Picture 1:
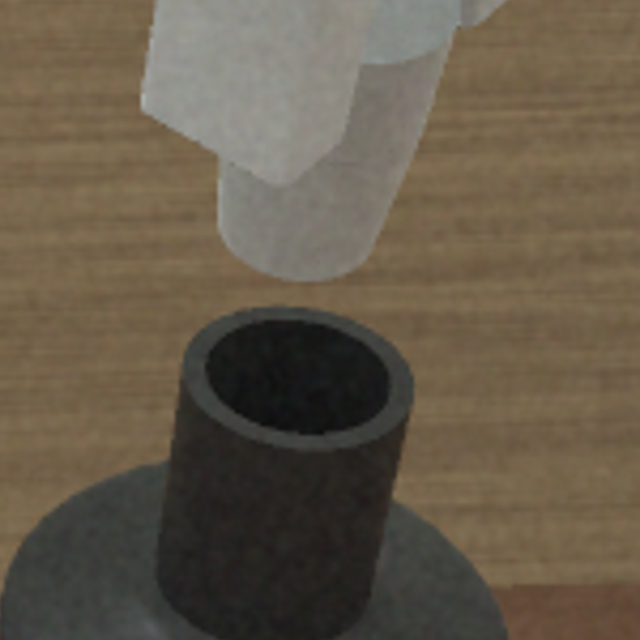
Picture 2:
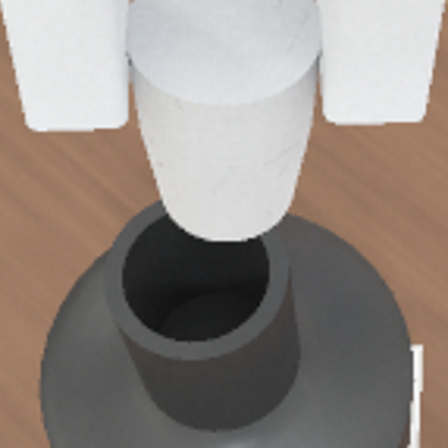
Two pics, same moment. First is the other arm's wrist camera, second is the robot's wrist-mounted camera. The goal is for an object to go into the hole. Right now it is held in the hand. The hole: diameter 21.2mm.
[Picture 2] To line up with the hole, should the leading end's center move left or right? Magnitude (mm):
6.9 mm left
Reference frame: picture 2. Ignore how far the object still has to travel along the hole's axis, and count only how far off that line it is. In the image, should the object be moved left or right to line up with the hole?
Left
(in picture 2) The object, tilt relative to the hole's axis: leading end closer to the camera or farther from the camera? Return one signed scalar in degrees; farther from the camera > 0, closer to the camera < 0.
-4.5
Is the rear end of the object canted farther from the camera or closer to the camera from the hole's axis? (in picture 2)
farther
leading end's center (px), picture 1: [295, 226]
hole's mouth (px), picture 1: [298, 375]
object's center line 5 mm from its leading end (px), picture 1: [304, 191]
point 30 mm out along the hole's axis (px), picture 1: [337, 153]
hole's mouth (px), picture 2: [195, 273]
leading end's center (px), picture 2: [227, 185]
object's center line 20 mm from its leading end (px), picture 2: [225, 86]
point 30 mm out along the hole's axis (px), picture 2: [165, 169]
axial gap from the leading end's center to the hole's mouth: 24.3 mm
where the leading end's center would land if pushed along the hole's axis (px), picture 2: [244, 268]
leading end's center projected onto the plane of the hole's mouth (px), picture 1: [265, 404]
